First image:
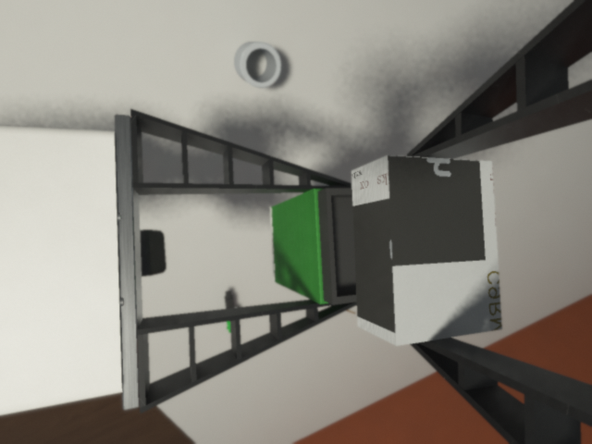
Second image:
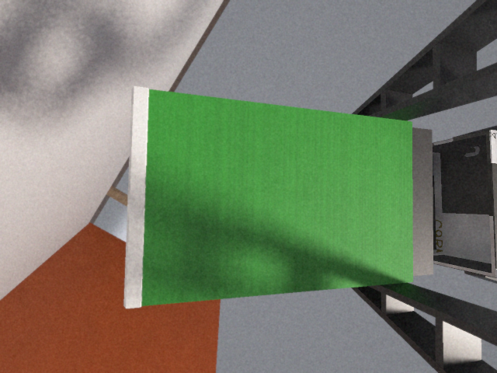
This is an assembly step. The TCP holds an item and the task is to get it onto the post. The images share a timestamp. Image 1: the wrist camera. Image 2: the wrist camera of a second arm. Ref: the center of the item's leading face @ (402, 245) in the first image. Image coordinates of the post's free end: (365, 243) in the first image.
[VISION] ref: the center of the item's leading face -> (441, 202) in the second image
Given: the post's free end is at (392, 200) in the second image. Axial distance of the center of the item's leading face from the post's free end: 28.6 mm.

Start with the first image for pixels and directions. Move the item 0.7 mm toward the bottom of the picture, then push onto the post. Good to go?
Not yet. That move goes the wrong way. Shift the item 0.7 mm toward the top of the picture. Then push it straight on.
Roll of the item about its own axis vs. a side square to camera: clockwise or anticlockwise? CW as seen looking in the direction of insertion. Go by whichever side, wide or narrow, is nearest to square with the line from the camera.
anticlockwise
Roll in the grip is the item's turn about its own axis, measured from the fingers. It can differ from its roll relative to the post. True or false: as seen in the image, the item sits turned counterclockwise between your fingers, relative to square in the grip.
True
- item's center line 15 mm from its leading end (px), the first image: (427, 246)
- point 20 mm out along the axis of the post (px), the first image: (389, 243)
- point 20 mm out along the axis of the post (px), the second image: (427, 201)
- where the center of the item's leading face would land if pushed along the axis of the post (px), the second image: (392, 201)
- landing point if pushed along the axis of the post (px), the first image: (365, 245)
